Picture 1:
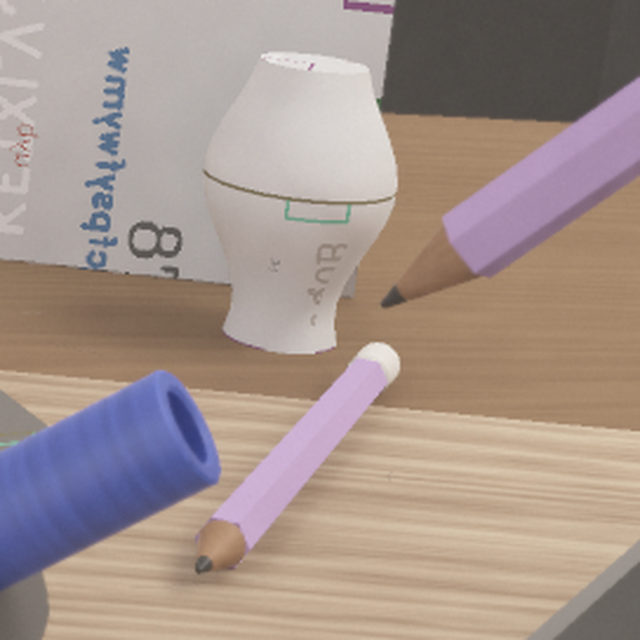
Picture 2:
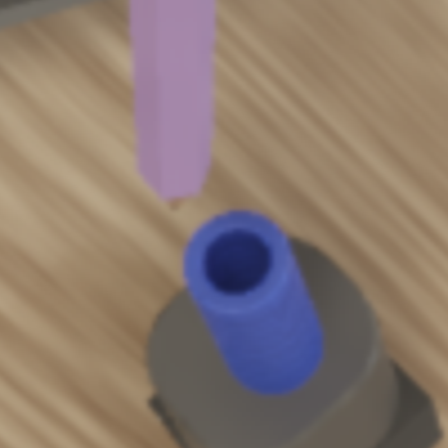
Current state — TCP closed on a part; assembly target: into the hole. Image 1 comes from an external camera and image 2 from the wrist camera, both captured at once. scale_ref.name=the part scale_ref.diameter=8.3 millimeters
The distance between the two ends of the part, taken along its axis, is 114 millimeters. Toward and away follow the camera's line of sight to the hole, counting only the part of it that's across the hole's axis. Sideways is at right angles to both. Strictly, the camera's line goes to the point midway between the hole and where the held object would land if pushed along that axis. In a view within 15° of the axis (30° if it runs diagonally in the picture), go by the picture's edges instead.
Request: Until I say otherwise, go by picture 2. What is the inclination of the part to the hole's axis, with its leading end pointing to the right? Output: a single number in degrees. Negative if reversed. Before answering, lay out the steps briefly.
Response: Leading end at (175, 207)
30 mm back along its center line: (173, 92)
If it were straight, that would be at (116, 83)
The difference has a component of 48.4 px to the right
At about 9.6 px/mm, that's 48.4 / 9.6 = 5.0 mm
Its rear end leans asin(5.0 / 30) = 10° that way, so its leading end points to the left
Answer: -10
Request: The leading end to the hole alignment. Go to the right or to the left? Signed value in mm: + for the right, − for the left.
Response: +4.0
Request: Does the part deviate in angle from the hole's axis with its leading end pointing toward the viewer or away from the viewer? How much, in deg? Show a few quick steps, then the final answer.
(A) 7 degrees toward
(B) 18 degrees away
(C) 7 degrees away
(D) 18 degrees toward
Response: Leading end at (175, 207)
30 mm back along its center line: (173, 92)
If it were straight, that would be at (116, 83)
The difference has a component of 29.0 px toward the viewer
At about 8.27 px/mm, that's 29.0 / 8.27 = 3.5 mm
Its rear end leans asin(3.5 / 30) = 7° that way, so its leading end points away from the viewer
Answer: C
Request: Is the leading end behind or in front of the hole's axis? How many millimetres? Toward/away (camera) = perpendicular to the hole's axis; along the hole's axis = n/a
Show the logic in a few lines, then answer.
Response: Picture 2: leading end at (175, 207), hole at (235, 259)
Picture 1: leading end at (382, 305), hole at (190, 425)
Let g be the gap along the axis, d the offset away from picture 2's camera, and s the offset to the right in picture 2
s ≈ -4.0 mm
In picture 2 it looks 8.2 mm out along the axis: 0.44 g + 0.9 d + 0.02 s = 8.2
In picture 1 it looks 24.2 mm out along the axis: 0.96 g - 0.02 d - 0.26 s = 24.2
Solving: g = 24.1 mm, d = -2.6 mm
Answer: 2.6 mm in front
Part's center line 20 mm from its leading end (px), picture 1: (533, 200)
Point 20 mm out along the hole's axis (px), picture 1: (353, 342)
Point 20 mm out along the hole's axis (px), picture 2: (205, 190)
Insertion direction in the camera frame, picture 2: [0.22, 0.60, 0.77]
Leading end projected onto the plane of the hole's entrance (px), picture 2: (214, 289)
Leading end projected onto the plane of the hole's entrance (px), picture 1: (190, 403)
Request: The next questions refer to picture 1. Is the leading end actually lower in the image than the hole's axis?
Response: No
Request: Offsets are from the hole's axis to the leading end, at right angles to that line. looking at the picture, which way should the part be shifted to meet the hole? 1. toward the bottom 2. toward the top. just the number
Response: 1
